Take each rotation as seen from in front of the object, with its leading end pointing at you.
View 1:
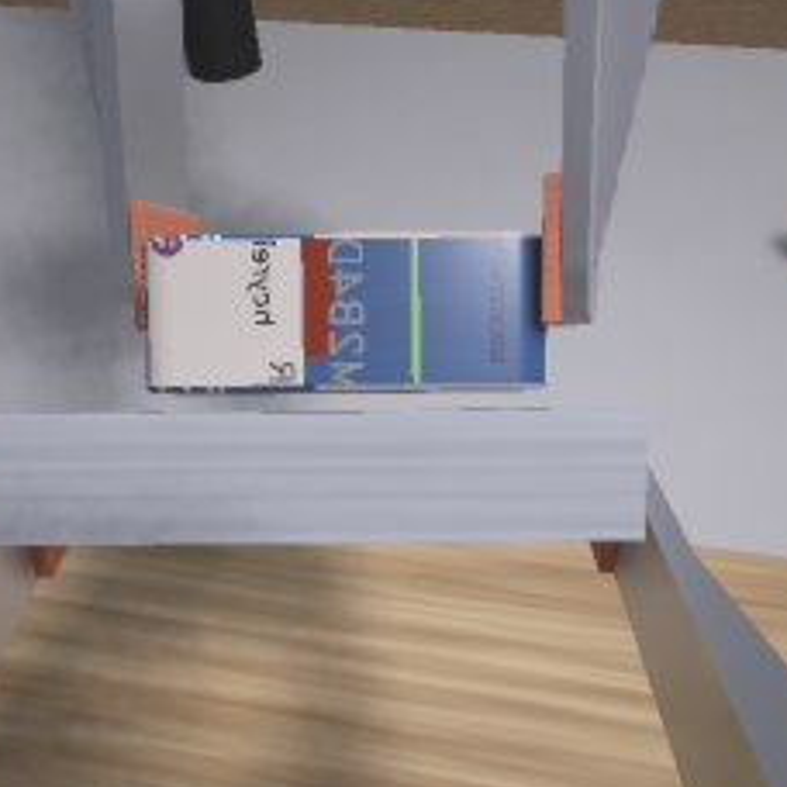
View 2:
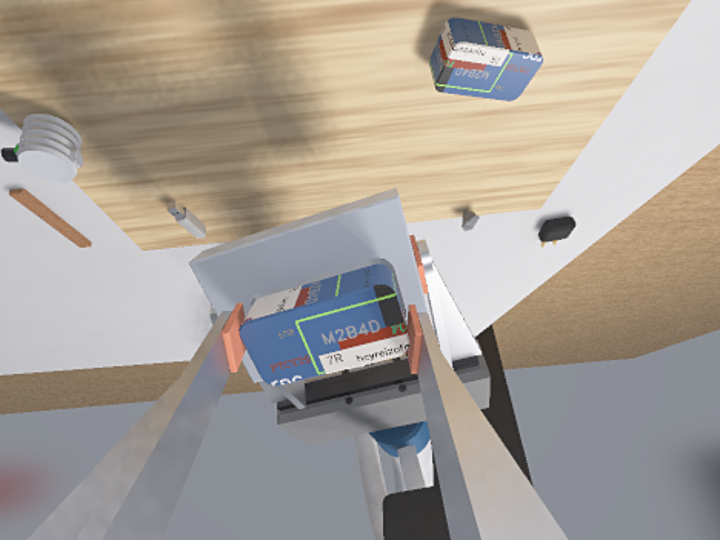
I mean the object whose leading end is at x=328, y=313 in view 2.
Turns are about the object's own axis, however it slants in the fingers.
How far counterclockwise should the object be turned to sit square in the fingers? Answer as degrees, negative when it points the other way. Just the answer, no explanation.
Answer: 18

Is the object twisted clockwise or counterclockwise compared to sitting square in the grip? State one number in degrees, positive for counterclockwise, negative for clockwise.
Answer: -18
